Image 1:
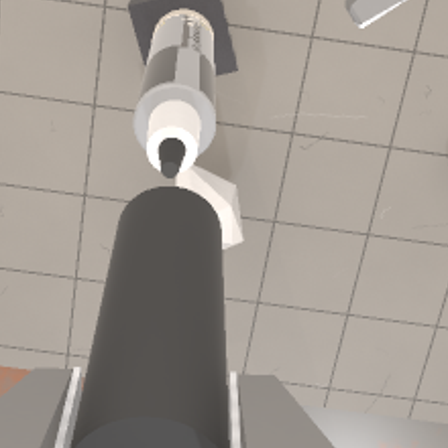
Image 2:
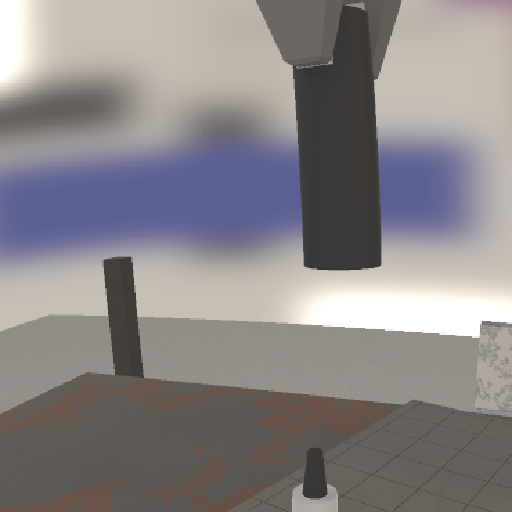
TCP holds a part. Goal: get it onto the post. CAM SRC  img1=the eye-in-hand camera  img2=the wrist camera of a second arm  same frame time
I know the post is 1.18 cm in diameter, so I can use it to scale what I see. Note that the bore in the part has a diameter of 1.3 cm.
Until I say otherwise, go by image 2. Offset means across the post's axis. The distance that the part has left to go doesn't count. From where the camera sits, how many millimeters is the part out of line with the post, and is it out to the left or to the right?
6.1 mm, to the right

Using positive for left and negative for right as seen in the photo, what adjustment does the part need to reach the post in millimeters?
+6.1 mm

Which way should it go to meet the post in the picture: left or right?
Left

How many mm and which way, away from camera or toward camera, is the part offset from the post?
5.0 mm toward the camera.

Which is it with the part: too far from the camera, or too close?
Too close to the camera, 5.0 mm.

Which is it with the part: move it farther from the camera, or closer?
Move it farther from the camera, 5.0 mm.
